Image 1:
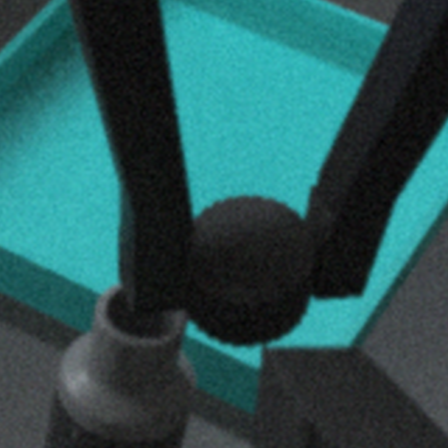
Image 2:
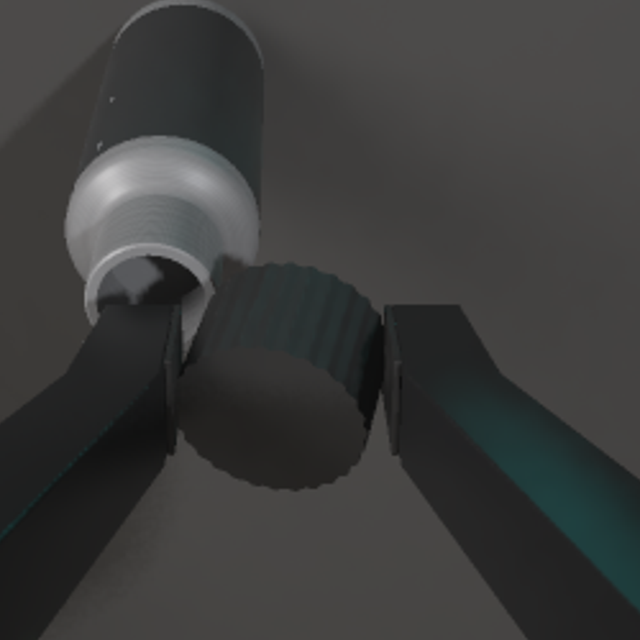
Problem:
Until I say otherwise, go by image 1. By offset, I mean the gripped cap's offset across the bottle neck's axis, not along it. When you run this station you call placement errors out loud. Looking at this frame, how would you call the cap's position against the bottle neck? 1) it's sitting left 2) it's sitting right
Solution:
2
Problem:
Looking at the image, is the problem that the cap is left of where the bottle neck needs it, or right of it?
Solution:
It's right of it.
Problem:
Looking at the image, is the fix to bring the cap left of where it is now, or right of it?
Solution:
The fix is to bring it left.
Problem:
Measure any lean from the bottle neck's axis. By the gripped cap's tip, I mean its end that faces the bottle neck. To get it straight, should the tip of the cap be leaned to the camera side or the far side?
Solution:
Lean it 14.8° to the camera side.
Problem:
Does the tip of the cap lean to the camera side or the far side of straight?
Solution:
It leans to the far side, by 14.8°.
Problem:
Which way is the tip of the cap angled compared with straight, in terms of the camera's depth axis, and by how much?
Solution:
Away from the camera, 14.8°
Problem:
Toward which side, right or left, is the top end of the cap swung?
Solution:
left
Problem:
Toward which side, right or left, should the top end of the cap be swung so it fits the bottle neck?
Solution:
right
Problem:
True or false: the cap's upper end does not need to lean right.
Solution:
false
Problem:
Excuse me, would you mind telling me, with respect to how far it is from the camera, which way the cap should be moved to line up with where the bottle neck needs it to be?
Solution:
Nearer the camera
